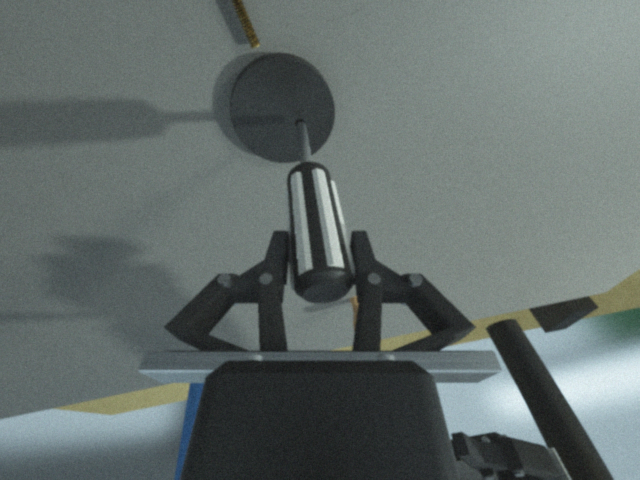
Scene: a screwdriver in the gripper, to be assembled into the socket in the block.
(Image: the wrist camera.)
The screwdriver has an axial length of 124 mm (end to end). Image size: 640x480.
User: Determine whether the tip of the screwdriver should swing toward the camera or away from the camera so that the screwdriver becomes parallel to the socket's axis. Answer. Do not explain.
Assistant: away
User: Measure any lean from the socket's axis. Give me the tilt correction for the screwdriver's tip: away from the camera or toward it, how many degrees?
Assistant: Away from the camera, 2°
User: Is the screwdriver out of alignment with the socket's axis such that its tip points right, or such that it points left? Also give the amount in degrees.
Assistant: 1 degree right
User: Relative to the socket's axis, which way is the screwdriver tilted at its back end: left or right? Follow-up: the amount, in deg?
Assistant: 1 degree left
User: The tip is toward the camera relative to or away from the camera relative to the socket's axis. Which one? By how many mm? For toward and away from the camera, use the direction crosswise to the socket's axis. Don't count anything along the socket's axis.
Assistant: 4 mm toward
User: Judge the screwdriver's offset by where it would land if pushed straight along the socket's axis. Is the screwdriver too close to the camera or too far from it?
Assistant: Too close
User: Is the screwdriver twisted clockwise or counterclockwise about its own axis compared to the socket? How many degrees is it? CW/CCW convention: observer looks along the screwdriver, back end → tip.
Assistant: 1 degree counterclockwise
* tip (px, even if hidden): (300, 125)
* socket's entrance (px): (299, 124)
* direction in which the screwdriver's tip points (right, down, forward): [-0.12, -0.79, 0.61]
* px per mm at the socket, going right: 1.4
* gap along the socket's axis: 10 mm
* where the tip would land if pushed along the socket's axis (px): (299, 118)
